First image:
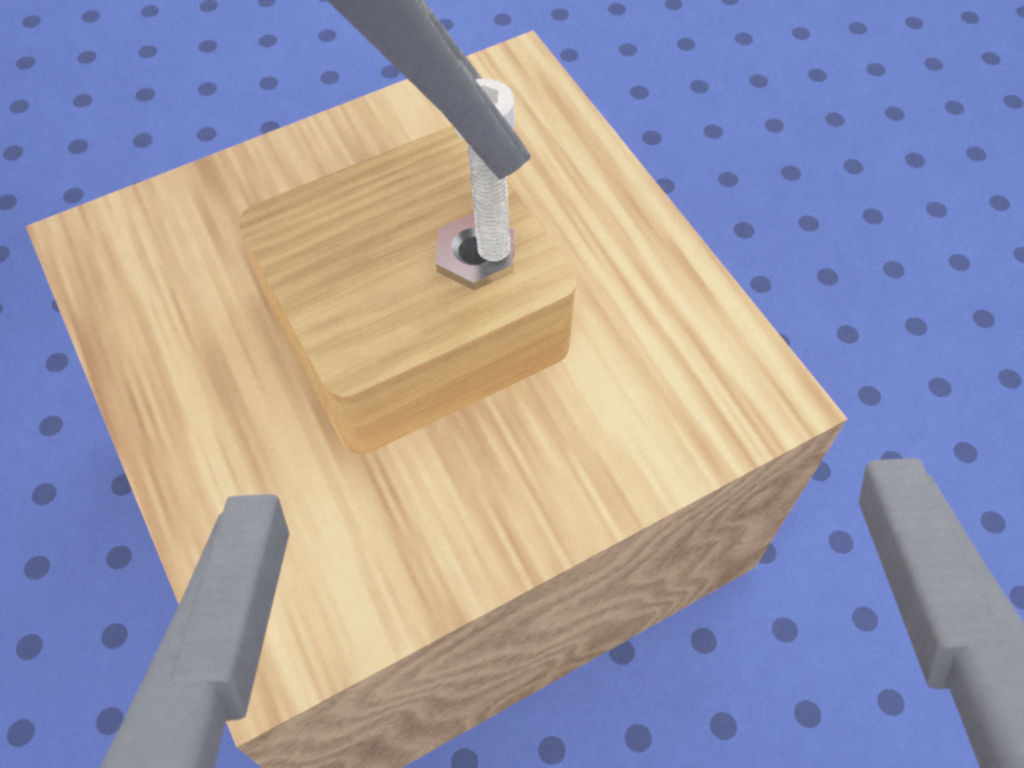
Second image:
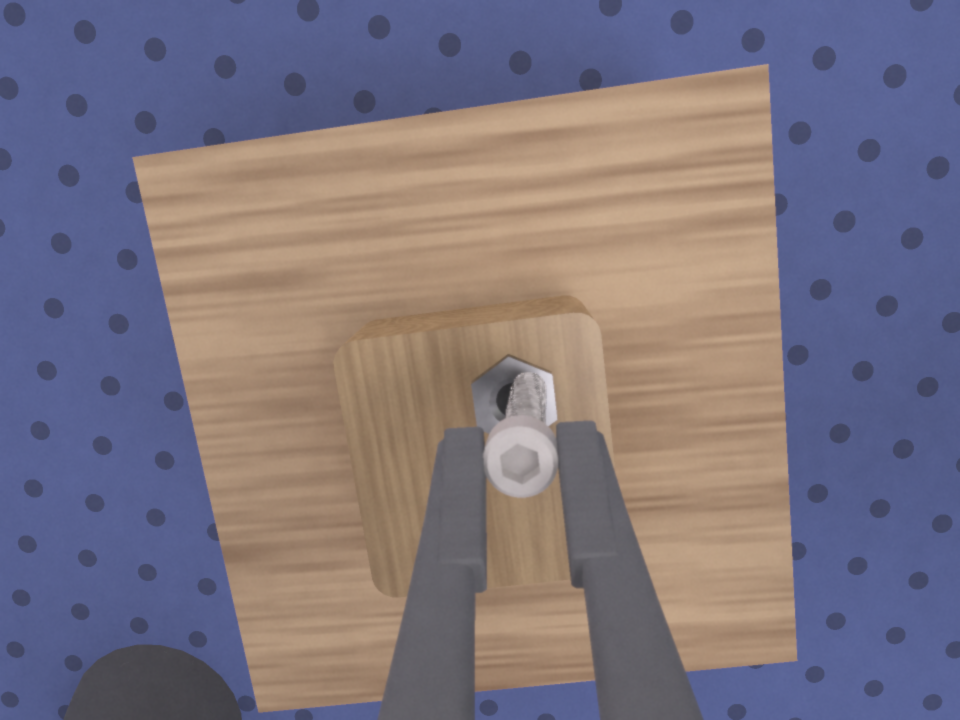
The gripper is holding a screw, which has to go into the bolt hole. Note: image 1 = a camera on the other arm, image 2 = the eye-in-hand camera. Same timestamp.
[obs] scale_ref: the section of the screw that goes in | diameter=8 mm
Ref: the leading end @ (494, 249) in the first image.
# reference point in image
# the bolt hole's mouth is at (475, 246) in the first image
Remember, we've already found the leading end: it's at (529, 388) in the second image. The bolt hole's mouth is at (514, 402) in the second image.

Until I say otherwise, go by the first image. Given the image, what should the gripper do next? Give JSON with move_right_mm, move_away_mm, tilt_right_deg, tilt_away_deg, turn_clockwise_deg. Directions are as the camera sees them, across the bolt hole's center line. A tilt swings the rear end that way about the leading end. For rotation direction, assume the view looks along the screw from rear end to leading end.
{"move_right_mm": -4.4, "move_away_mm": 1.9, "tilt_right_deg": 2, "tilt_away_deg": -3, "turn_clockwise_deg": 0}

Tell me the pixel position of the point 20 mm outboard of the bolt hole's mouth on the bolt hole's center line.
(472, 190)

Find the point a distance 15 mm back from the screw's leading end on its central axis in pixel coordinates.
(490, 205)

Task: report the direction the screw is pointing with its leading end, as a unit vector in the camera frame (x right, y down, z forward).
[0.04, 0.53, 0.84]

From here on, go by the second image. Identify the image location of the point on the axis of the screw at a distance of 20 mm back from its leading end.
(525, 415)

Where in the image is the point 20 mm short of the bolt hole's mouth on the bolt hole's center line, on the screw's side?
(515, 429)

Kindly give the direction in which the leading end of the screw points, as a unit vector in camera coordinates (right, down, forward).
[0.10, -0.24, 0.97]

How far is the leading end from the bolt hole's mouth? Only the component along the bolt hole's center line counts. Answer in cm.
0.12 cm

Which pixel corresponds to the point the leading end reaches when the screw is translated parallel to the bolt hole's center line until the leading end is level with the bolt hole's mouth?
(528, 386)

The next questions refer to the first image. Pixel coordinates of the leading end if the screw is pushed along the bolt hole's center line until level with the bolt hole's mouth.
(494, 252)

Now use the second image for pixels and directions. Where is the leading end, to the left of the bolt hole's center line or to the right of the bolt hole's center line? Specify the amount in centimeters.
0.35 cm right

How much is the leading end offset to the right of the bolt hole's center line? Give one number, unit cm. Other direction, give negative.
0.35
